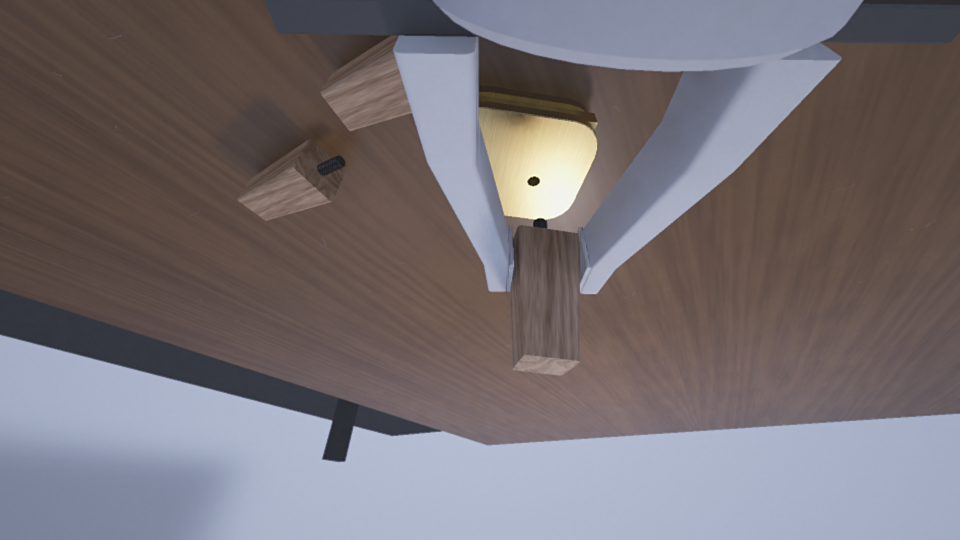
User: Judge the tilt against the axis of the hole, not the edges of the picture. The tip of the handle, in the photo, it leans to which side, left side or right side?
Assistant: right
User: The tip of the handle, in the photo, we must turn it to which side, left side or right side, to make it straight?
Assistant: left
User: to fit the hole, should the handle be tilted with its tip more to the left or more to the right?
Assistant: left
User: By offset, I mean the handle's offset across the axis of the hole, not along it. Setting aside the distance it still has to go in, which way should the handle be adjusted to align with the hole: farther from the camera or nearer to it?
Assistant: Farther
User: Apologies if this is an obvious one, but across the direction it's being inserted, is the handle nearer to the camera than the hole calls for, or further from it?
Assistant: nearer
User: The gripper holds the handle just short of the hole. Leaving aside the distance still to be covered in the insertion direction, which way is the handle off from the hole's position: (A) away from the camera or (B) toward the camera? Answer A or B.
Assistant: B
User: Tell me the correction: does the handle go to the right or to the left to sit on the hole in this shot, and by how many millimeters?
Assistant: To the left, 0.8 millimeters
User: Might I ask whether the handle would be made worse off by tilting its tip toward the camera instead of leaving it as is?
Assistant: Yes
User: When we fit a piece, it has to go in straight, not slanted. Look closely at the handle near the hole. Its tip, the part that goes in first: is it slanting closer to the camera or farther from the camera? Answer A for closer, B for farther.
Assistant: A
